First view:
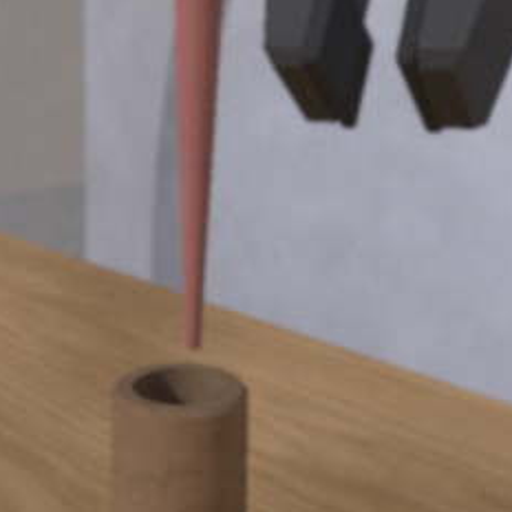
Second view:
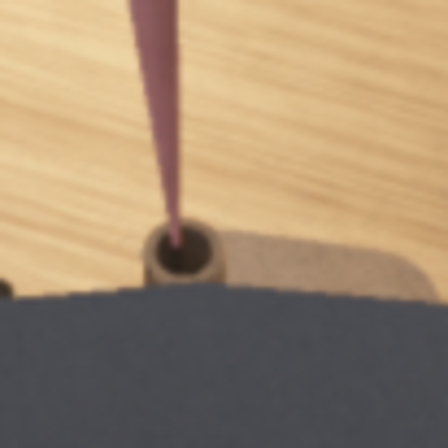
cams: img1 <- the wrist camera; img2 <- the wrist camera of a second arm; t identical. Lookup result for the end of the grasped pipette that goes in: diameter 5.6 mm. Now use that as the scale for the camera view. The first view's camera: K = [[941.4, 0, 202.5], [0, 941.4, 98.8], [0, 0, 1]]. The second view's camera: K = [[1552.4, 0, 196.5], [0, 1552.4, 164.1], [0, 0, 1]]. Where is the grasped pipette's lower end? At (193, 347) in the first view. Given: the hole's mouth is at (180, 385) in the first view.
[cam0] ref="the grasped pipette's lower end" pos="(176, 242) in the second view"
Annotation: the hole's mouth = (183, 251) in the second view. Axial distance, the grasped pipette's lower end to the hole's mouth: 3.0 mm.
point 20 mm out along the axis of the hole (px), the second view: (181, 162)
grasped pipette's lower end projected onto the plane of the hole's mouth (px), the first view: (192, 385)

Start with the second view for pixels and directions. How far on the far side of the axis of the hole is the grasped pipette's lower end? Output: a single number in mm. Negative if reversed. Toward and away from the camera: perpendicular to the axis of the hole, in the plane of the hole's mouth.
-0.4
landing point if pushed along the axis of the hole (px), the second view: (177, 254)
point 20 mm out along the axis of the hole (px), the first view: (181, 126)
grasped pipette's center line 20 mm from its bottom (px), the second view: (167, 144)
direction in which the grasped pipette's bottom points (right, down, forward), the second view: [0.04, 0.59, 0.80]

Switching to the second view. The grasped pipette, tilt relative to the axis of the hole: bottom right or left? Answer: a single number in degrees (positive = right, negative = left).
2

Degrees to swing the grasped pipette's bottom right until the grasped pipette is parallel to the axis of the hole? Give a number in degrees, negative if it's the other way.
-2

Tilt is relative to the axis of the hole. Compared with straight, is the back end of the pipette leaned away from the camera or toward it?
Away from the camera

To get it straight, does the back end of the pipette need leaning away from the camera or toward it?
Toward the camera
